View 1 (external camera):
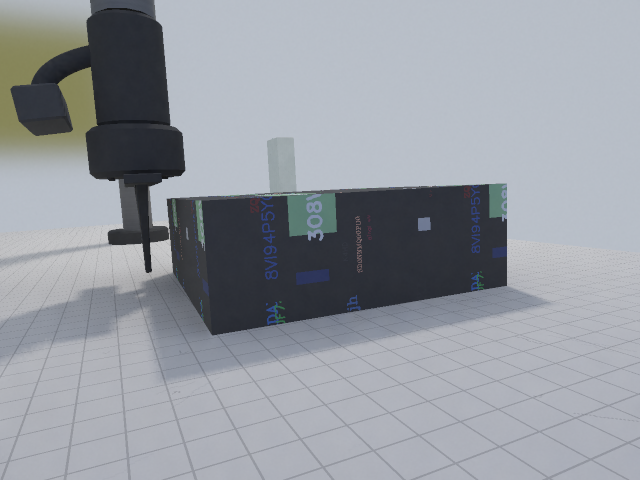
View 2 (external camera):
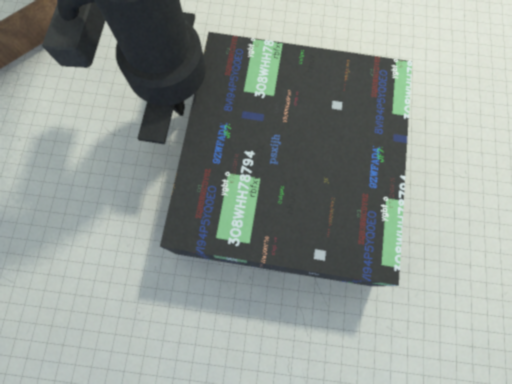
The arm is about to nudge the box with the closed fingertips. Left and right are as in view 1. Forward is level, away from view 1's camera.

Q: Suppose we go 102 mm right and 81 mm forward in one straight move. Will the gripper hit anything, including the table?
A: Yes
